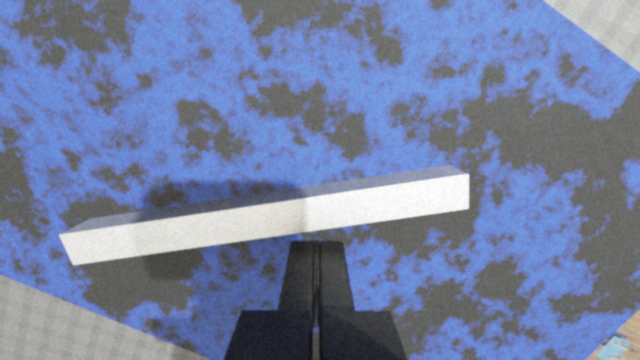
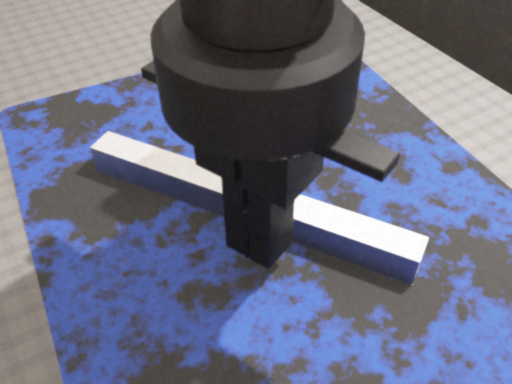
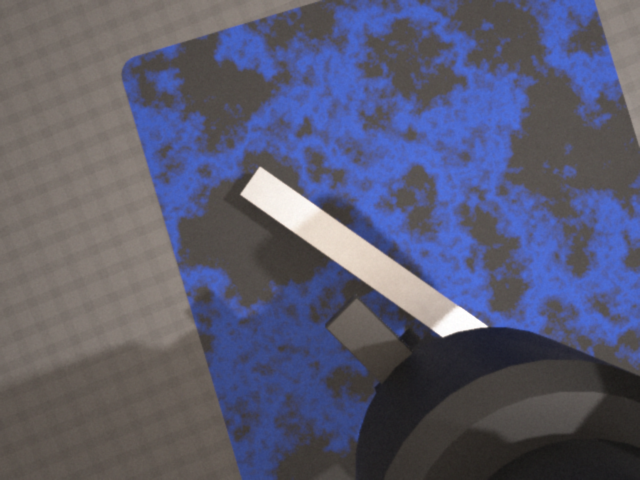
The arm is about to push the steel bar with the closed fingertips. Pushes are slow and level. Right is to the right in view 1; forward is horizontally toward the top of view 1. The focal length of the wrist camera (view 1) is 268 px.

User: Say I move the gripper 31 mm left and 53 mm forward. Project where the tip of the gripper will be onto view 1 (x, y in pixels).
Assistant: [254, 165]

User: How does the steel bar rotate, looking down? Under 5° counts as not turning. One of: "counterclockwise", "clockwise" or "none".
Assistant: counterclockwise
